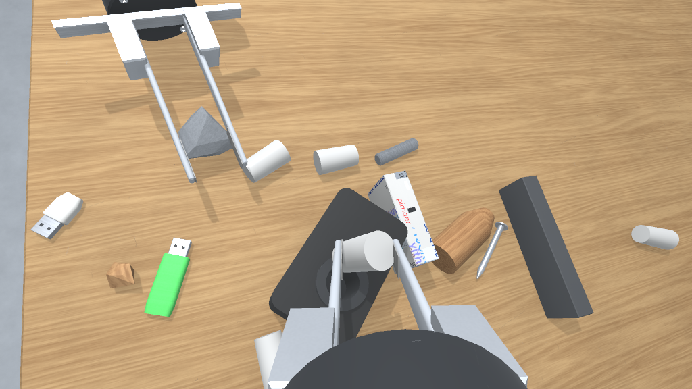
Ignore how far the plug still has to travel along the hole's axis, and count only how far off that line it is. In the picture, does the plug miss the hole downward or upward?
It misses upward in the picture.

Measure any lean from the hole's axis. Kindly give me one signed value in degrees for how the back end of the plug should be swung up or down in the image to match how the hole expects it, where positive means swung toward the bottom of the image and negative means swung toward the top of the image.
-3°

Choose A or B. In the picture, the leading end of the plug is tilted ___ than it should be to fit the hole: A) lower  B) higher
B

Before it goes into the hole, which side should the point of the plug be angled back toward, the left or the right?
It should be angled back toward the right.
